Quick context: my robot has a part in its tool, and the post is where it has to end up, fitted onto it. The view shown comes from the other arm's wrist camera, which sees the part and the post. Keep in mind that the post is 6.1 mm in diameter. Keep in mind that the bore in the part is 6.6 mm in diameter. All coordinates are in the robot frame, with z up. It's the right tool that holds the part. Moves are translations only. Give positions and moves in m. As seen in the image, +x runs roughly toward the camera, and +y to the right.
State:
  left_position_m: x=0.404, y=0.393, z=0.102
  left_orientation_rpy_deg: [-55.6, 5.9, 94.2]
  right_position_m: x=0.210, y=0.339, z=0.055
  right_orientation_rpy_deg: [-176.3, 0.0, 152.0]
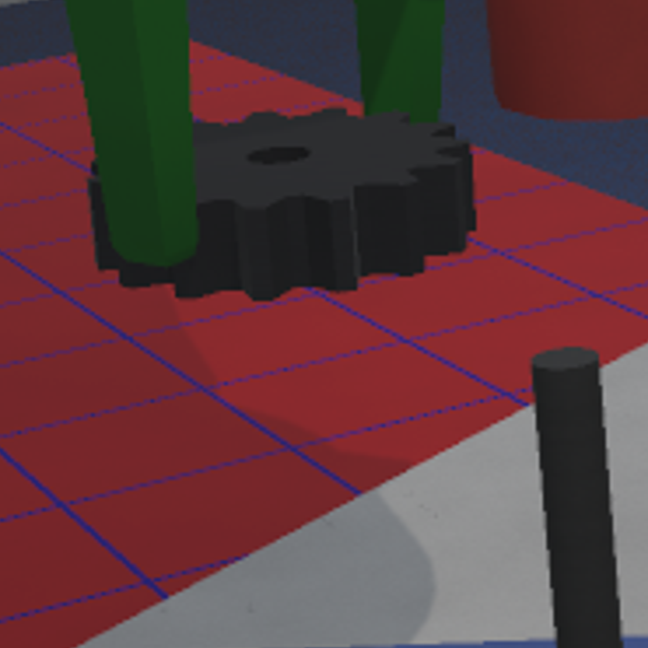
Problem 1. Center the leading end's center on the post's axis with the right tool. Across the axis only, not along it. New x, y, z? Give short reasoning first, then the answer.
Now at x=0.210, y=0.339, z=0.055
Move by x=0.034, y=0.028, z=0.000
x: 0.210 + 0.034 = 0.244
y: 0.339 + 0.028 = 0.367
z: 0.055 + 0.000 = 0.055
So: x=0.244, y=0.367, z=0.055
